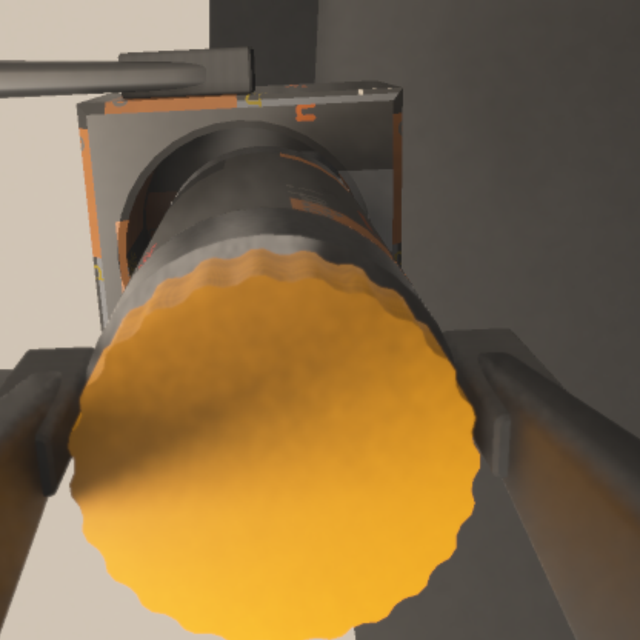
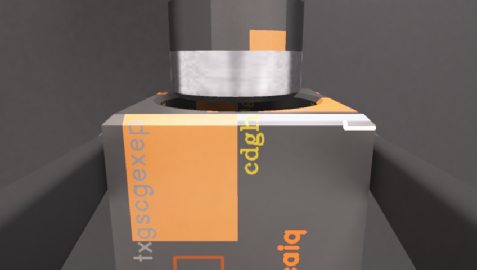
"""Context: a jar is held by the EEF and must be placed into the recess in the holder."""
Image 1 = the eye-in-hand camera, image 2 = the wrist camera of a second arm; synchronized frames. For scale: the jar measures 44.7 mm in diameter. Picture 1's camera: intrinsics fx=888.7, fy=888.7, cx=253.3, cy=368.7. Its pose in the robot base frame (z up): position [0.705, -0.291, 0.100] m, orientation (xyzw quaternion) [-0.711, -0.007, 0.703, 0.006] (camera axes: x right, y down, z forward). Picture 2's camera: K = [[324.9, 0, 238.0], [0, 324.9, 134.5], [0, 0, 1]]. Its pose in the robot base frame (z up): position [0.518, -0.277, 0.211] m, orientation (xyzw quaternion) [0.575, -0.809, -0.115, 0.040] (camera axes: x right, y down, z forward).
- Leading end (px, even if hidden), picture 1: (263, 249)
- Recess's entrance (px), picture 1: (245, 252)
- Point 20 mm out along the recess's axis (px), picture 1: (244, 274)
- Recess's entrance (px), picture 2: (238, 97)
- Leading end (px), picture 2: (236, 94)
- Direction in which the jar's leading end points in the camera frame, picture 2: [0.00, 0.97, 0.24]
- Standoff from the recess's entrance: 1 mm
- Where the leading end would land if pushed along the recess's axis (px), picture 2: (236, 96)
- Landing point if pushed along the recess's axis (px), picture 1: (263, 248)

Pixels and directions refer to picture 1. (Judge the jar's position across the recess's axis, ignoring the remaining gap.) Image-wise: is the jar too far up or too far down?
Too far up

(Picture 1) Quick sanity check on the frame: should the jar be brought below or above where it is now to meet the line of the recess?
Below
